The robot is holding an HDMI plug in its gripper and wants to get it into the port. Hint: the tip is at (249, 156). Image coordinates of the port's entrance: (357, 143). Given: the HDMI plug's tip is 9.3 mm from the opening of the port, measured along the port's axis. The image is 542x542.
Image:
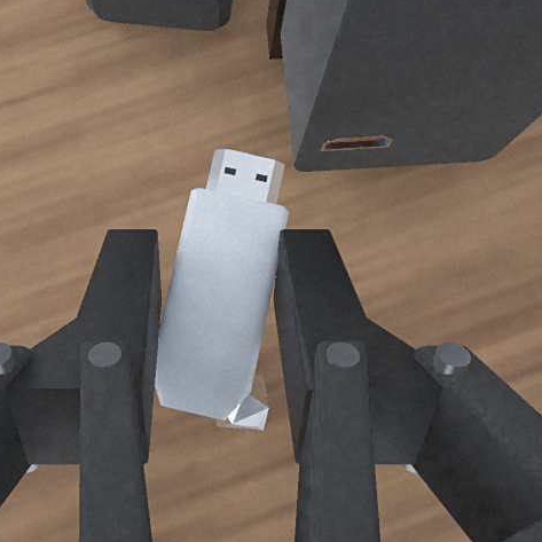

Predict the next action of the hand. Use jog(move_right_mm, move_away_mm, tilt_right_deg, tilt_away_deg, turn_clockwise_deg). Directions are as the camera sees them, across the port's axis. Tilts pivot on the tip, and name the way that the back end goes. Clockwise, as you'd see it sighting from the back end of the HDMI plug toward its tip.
jog(22.5, 22.3, 17, -4, 0)
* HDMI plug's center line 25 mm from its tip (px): (222, 280)
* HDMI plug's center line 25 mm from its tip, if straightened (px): (259, 280)
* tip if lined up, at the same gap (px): (362, 181)
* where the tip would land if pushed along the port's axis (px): (246, 113)
